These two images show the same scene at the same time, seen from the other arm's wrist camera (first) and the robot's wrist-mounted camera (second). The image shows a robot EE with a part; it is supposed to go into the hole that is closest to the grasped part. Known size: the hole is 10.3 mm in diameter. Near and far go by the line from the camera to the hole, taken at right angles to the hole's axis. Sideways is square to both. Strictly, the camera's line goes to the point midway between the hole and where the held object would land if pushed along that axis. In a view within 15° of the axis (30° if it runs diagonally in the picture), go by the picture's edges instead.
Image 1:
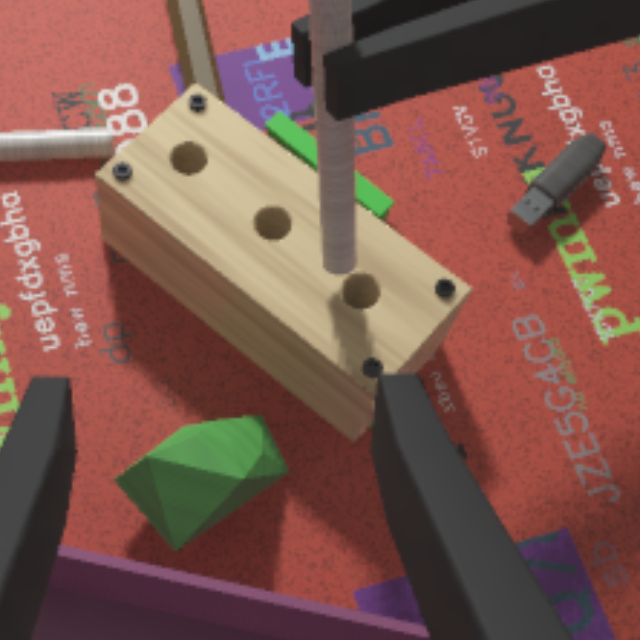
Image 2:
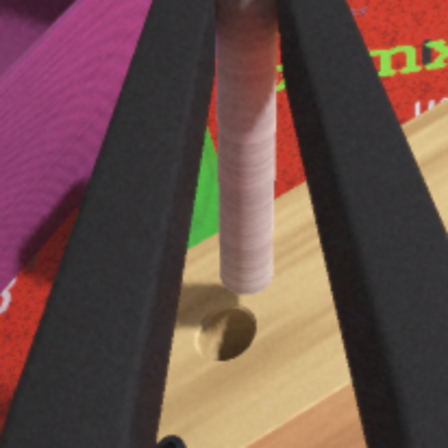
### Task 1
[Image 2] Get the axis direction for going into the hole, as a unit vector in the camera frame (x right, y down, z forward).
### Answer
[0.34, 0.77, 0.54]
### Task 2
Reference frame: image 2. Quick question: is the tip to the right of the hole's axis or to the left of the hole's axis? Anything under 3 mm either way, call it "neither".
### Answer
Right
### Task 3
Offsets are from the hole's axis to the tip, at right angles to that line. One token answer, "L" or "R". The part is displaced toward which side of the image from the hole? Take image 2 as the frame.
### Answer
R
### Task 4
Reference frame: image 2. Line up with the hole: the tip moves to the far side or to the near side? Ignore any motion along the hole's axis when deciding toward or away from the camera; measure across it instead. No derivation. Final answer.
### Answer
Near side
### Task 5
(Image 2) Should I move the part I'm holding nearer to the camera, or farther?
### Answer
I should move it nearer.
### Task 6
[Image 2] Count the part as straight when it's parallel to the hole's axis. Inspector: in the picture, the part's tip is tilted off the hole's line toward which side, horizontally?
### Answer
Left
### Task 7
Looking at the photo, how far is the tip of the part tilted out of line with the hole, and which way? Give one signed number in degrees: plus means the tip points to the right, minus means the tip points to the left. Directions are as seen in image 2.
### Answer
-18°
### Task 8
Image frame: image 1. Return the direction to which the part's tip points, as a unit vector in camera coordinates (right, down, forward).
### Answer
[0.13, 0.62, 0.78]
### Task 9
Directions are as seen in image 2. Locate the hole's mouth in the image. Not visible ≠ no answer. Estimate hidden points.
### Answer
(225, 332)
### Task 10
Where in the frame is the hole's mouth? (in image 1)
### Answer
(361, 291)
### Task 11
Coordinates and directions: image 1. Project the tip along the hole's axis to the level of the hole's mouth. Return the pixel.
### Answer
(335, 277)
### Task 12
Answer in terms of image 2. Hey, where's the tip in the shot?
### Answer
(246, 273)
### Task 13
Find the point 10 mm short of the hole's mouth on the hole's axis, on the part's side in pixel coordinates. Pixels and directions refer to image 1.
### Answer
(367, 273)
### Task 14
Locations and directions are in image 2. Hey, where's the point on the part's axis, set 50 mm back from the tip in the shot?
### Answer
(246, 40)
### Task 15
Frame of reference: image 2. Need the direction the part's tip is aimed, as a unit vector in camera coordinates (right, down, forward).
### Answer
[0.01, 0.83, 0.56]
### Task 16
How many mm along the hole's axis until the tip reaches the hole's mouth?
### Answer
8.1 mm
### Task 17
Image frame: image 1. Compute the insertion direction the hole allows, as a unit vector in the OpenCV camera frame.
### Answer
[-0.02, 0.37, 0.93]
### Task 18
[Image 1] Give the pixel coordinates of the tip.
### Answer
(339, 262)
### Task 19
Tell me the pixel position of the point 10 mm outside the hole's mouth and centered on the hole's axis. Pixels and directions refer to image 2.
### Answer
(205, 296)
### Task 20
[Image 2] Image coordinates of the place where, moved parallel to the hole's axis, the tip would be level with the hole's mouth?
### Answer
(261, 302)
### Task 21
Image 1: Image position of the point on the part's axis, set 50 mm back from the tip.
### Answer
(333, 103)
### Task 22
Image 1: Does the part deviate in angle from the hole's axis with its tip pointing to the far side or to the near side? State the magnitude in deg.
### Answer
Near side, 13°
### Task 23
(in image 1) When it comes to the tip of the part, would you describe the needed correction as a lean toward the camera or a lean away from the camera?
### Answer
Away
